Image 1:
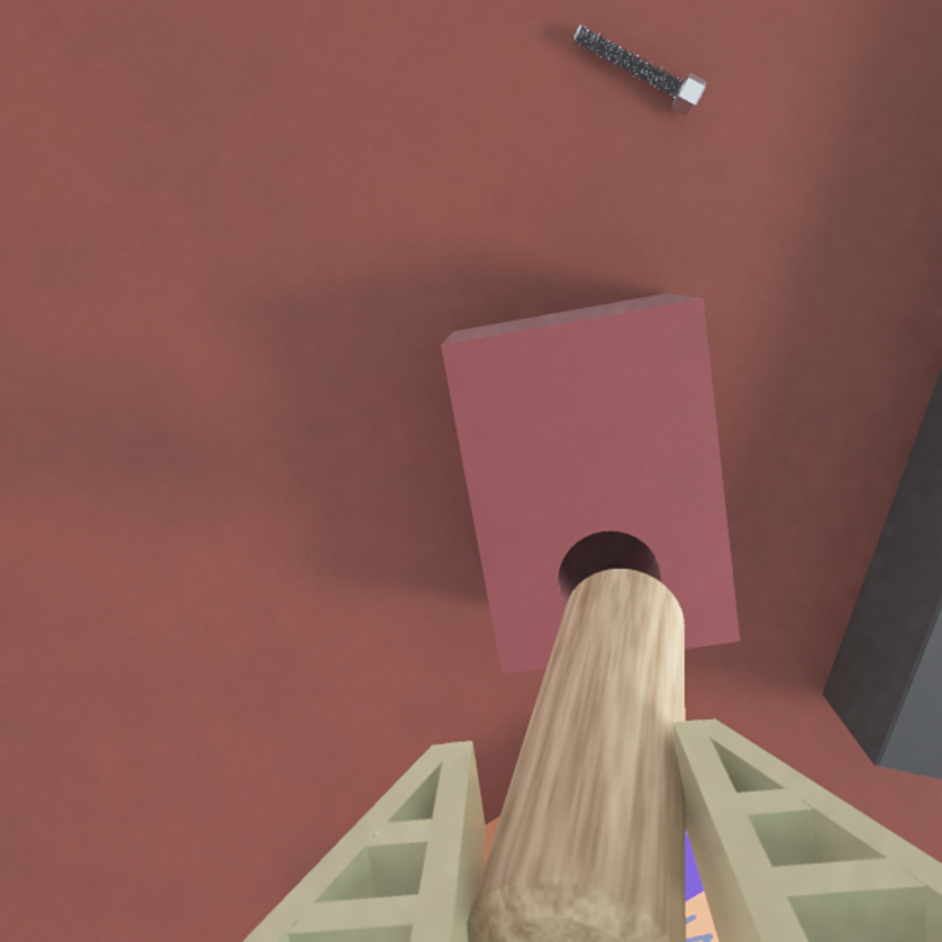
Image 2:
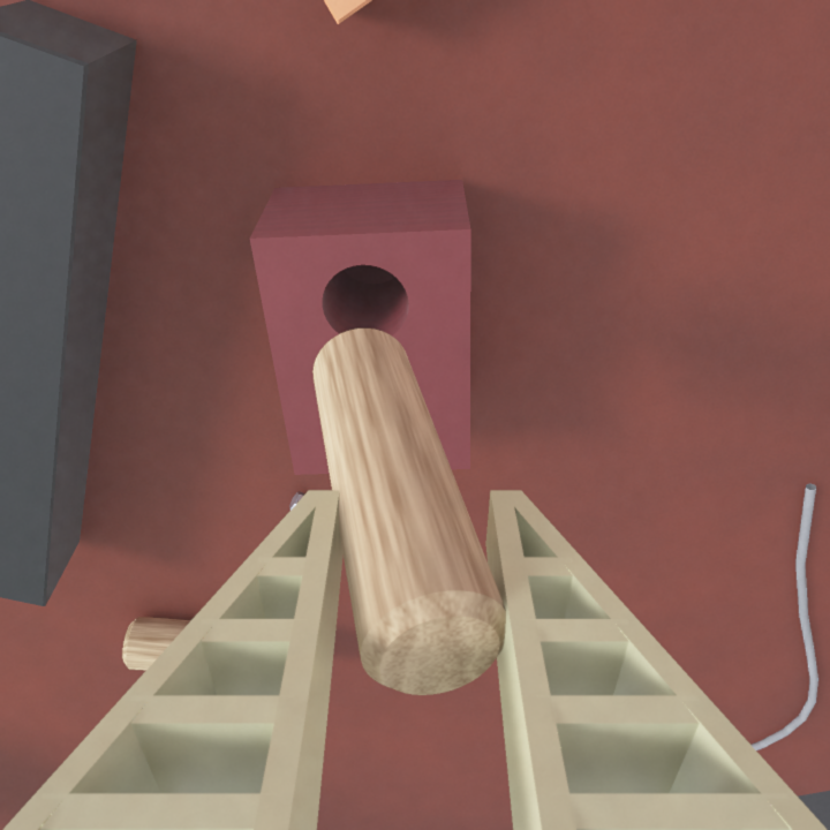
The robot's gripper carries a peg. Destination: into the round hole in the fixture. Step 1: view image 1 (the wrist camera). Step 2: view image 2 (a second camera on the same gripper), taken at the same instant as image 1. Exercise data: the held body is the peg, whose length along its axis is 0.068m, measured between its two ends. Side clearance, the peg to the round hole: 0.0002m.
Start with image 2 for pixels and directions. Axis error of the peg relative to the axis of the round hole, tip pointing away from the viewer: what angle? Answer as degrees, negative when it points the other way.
2
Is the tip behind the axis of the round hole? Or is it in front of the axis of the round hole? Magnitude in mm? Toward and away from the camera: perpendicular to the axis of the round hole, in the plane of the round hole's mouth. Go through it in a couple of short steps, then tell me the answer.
Image 2: tip at (360, 365), round hole at (365, 305)
Image 1: tip at (623, 618), round hole at (609, 579)
Let g be the gap along the axis, d the offset away from image 2's camera, and s the offset to the right in image 2
s ≈ 0.4 mm
In image 2 it looks 11.9 mm out along the axis: 0.46 g + 0.89 d = 11.9
In image 1 it looks 6.6 mm out along the axis: 0.39 g - 0.87 d - 0.31 s = 6.6
Solving: g = 21.9 mm, d = 2.1 mm
Answer: behind, 2.1 mm
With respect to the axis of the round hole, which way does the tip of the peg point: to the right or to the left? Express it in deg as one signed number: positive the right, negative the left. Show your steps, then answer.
Tip at (360, 365)
50 mm back along its center line: (410, 547)
If it were straight, that would be at (337, 555)
The difference has a component of 71.0 px to the right
At about 7.11 px/mm, that's 71.0 / 7.11 = 10.0 mm
Its tail end leans asin(10.0 / 50) = 12° that way, so its tip points to the left
Answer: -12
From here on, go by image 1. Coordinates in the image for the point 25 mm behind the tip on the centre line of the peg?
(611, 702)
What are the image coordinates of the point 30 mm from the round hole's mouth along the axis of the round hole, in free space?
(633, 653)
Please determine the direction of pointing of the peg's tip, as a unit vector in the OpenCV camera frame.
[0.25, -0.27, 0.93]
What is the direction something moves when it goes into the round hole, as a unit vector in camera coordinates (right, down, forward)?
[0.05, -0.24, 0.97]
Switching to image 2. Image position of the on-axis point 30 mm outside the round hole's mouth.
(356, 379)
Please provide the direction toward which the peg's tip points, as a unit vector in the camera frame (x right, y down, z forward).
[-0.20, -0.57, 0.80]
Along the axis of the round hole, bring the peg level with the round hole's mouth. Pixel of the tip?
(366, 313)
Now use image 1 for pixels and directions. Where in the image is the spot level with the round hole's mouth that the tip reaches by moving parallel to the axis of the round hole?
(607, 568)
